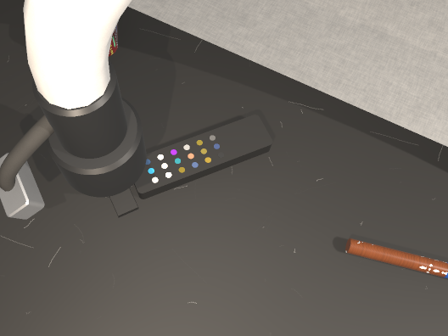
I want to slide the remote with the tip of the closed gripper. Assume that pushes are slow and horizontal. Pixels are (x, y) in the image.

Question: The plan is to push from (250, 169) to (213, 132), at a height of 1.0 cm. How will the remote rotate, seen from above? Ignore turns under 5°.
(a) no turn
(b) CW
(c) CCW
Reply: c
